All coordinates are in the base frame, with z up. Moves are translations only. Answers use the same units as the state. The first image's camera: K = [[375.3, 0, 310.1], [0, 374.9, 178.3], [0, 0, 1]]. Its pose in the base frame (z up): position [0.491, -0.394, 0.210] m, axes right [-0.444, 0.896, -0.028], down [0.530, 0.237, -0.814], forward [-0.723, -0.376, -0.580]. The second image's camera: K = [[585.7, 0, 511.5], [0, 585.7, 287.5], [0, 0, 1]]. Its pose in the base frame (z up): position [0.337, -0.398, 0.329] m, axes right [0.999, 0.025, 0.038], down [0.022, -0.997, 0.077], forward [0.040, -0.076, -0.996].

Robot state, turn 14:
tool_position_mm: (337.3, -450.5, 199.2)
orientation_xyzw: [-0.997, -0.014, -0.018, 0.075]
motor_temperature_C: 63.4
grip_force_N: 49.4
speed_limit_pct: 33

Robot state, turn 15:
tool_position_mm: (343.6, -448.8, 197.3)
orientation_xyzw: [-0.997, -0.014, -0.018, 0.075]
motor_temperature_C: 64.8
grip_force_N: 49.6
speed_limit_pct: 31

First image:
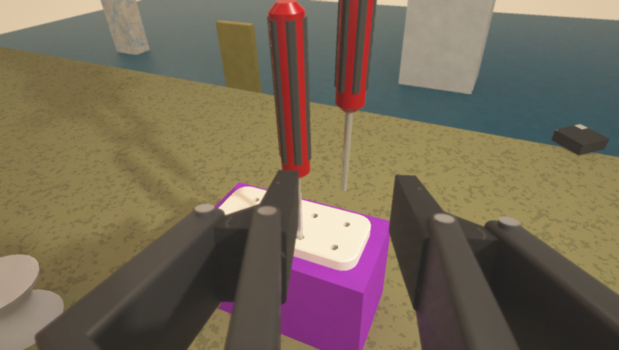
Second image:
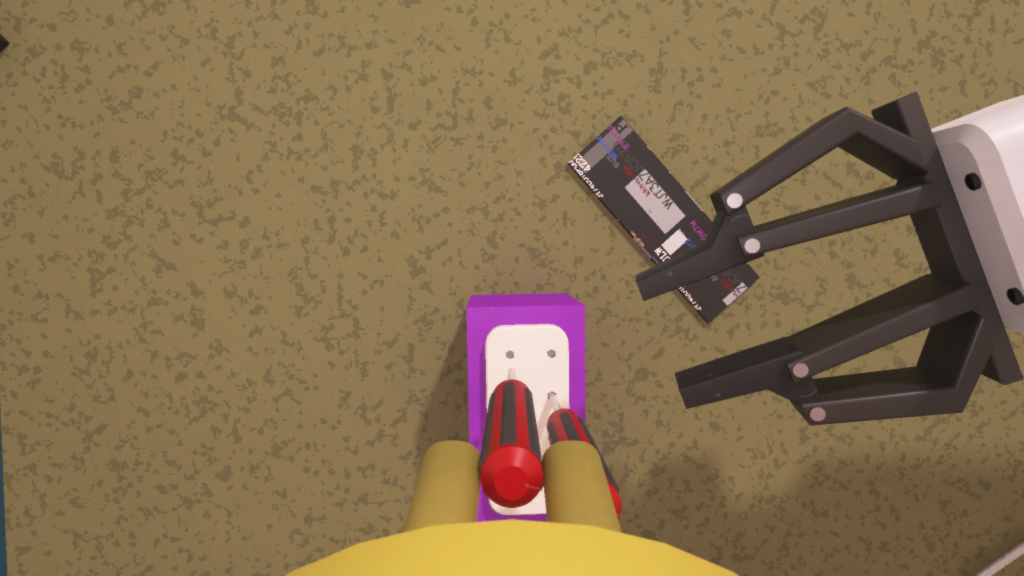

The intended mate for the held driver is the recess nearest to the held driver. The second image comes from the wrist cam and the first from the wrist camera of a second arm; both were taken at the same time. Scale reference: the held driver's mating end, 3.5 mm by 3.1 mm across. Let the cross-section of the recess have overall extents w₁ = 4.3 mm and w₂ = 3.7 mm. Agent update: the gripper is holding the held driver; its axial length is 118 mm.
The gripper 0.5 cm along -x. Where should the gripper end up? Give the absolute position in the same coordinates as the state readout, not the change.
(338.6, -448.8, 197.3)

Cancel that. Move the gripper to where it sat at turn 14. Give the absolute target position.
(337.3, -450.5, 199.2)

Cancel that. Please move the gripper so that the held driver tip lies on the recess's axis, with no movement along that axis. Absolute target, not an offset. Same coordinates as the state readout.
(343.6, -446.6, 197.3)

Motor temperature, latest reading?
64.8 C
